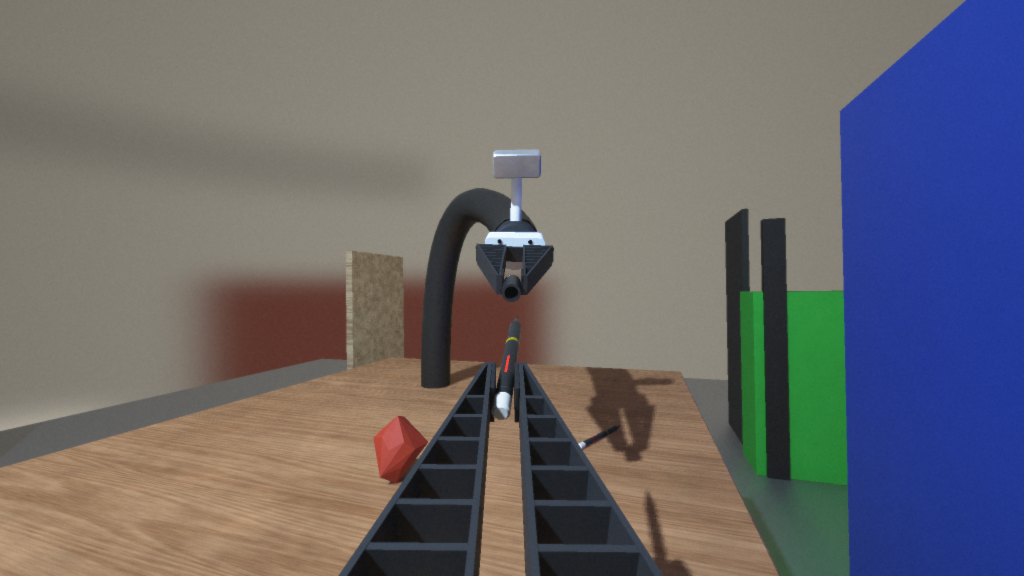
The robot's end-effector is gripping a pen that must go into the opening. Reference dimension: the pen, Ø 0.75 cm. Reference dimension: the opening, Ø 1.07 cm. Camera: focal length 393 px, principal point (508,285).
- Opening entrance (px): (511,293)
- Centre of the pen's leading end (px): (517,317)
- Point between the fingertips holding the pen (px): (505,378)
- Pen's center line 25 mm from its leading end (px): (514,332)
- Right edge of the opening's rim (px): (518,293)
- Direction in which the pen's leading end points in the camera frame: [0.08, -0.28, 0.96]
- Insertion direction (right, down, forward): [0.03, -0.28, 0.96]
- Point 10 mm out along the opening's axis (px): (511,297)
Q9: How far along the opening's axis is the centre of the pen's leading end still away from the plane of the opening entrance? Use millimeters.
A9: Can't tell exactly from this far: about 24 to 55 mm. A closer look would help.
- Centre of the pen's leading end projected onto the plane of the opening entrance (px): (517,294)
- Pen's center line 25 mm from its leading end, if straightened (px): (516,332)
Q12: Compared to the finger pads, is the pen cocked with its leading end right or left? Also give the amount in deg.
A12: 4.8 deg right
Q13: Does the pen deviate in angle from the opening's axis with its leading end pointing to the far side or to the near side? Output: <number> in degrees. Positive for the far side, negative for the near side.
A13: -0.1
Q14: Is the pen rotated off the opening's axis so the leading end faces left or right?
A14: Right
